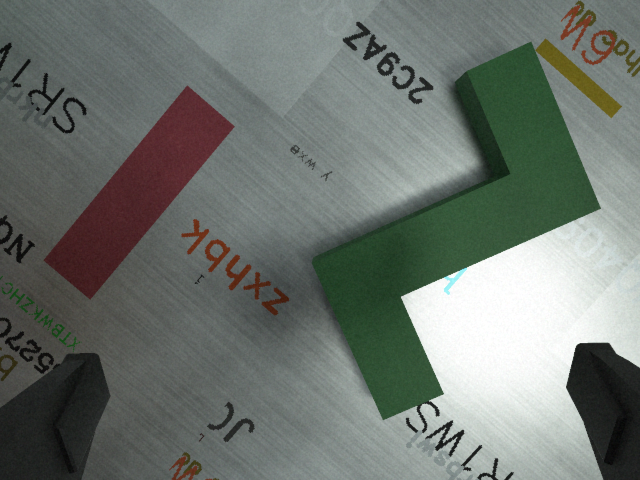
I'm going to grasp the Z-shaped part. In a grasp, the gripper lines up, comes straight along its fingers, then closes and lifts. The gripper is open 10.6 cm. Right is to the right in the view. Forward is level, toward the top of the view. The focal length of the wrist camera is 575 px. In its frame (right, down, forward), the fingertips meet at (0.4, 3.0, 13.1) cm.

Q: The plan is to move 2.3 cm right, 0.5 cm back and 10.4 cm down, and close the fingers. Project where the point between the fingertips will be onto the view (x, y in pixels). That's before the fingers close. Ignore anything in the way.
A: (390, 306)

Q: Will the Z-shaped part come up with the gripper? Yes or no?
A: Yes

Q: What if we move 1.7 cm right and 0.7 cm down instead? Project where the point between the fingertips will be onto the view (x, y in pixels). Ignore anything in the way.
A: (407, 362)

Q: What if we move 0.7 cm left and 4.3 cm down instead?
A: (310, 327)
